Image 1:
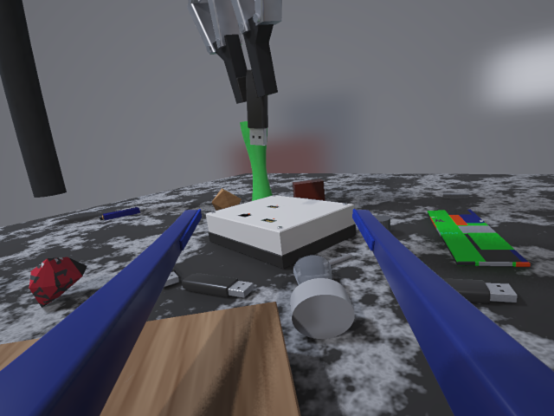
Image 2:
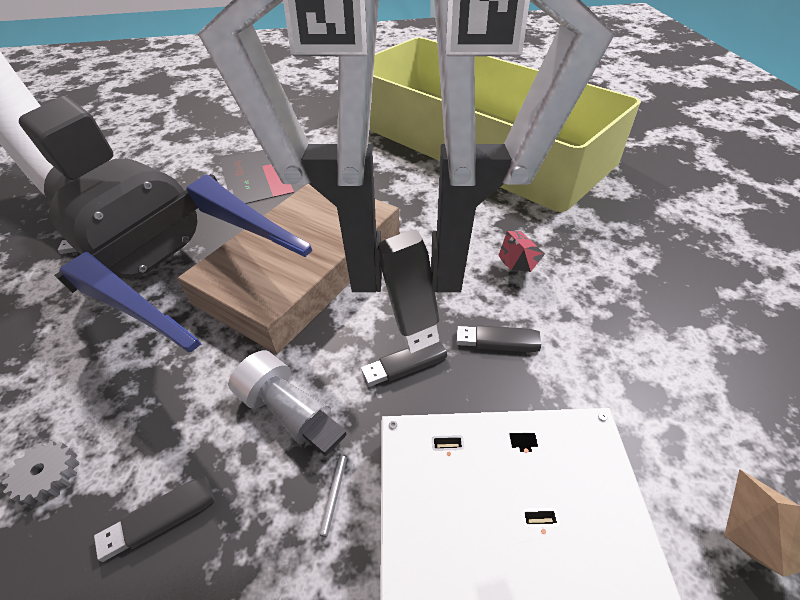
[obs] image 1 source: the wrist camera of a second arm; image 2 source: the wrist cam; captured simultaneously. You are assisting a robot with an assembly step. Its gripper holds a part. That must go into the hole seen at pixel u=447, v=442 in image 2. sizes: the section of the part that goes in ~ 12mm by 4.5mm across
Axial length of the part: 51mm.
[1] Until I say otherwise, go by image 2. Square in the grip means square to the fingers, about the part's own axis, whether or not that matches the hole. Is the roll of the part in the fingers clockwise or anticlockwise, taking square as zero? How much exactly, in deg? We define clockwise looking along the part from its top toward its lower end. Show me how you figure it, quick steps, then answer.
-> Across its lower end, its midline runs from x=408, y=349 to x=437, y=337
Square in the fingers, that would run from x=407, y=345 to x=438, y=342
So it's rolled about 22° anticlockwise
So: anticlockwise, 22 deg
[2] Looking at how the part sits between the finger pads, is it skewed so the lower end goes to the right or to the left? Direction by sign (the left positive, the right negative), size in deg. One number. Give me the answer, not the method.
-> -9
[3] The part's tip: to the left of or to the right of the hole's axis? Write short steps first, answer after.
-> Lower end at x=423, y=343, hole at x=447, y=442
Gap along the axis ≈ 62.4 mm
Pushed straight in, it lands at x=422, y=424
Its miss has a component of 26.5 px to the left
Scale that way ≈ 2.14 px/mm
Offset = 26.5 / 2.14 = 12.4 mm
So: left
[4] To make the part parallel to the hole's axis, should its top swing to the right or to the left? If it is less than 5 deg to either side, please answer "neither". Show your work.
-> Lower end at x=423, y=343
50 mm back along its center line: x=400, y=243
If it were straight, that would be at x=424, y=240
The difference has a component of 23.1 px to the left
At about 3.32 px/mm, that's 23.1 / 3.32 = 7.0 mm
Its top leans asin(7.0 / 50) = 8° that way, so its lower end points to the right
So: right
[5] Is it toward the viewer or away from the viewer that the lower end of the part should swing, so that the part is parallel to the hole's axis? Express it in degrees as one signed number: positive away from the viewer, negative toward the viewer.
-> -1
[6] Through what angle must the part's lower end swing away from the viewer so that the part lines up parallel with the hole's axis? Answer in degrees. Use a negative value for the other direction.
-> -1
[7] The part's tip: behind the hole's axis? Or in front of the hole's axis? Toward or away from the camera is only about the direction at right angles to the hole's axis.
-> behind
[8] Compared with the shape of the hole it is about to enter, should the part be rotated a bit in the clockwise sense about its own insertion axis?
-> Yes
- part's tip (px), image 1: x=258, y=144
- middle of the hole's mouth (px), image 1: x=268, y=220
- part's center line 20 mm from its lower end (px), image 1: x=257, y=116
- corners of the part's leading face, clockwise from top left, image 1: x=249, y=144, x=253, y=143, x=267, y=144, x=263, y=145
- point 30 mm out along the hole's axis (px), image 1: x=264, y=184
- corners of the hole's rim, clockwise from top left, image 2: x=433, y=438, x=460, y=437, x=462, y=447, x=434, y=448
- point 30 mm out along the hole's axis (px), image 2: x=451, y=409
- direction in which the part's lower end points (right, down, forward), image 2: [0.16, 0.67, 0.72]
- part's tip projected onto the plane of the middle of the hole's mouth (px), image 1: x=268, y=225
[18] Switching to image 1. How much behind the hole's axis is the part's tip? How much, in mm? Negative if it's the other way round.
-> -15.0
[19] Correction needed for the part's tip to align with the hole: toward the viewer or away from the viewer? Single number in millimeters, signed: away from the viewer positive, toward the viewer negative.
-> 15.0
